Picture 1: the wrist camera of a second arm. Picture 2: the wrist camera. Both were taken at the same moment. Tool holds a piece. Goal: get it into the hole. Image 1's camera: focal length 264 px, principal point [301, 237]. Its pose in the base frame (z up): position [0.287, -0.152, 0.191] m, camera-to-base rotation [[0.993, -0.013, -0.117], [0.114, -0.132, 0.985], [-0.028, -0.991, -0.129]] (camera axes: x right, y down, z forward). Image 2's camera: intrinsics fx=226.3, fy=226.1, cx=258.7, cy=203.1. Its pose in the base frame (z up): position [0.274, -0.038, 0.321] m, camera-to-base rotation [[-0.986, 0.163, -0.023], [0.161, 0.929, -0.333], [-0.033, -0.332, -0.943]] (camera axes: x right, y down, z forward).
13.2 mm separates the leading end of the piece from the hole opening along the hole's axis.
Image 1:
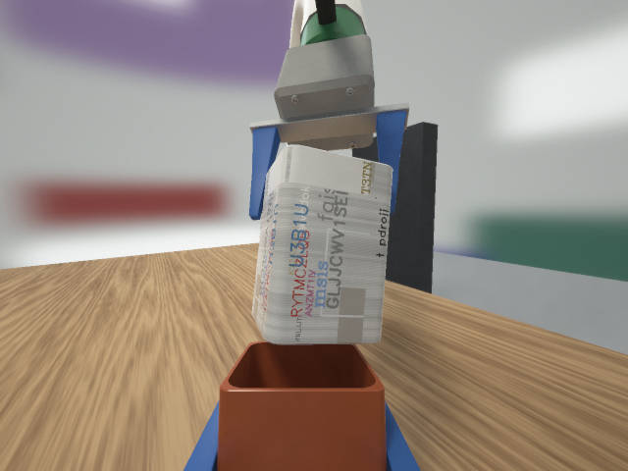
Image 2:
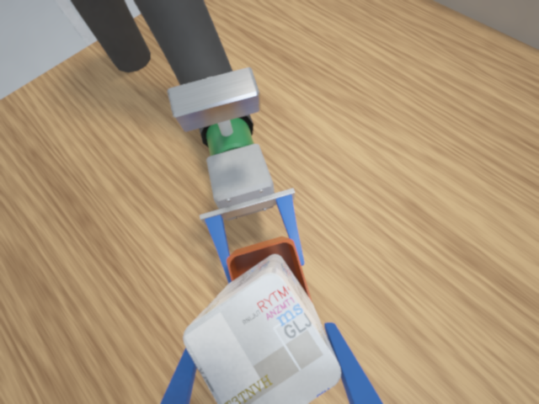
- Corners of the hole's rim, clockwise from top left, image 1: [252, 342], [351, 342], [381, 388], [222, 388]

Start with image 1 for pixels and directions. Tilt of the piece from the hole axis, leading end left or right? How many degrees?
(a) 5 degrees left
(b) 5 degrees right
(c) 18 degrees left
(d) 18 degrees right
a

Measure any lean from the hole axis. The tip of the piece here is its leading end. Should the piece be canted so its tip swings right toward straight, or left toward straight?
Right

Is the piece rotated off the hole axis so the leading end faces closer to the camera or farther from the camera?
Farther

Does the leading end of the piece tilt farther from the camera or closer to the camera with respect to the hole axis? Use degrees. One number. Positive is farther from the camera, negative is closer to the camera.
2
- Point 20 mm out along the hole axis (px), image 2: [270, 288]
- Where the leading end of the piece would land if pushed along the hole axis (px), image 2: [267, 293]
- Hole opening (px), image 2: [269, 282]
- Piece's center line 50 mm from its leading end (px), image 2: [263, 325]
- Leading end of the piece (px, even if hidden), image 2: [268, 298]
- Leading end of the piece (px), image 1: [309, 326]

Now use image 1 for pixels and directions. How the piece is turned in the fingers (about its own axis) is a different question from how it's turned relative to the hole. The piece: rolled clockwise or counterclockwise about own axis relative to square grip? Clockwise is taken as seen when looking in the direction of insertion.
Counterclockwise
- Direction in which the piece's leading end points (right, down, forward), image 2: [0.09, 0.11, 0.99]
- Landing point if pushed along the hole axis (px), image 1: [309, 353]
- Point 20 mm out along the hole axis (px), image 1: [301, 315]
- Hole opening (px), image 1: [301, 360]
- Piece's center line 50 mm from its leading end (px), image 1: [318, 228]

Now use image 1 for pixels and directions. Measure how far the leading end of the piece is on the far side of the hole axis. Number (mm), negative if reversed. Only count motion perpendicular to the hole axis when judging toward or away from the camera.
9

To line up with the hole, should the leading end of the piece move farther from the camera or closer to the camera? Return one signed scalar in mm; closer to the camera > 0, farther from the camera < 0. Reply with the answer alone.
9

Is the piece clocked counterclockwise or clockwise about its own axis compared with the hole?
Counterclockwise

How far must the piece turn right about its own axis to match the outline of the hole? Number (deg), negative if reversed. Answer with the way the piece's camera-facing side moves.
-18
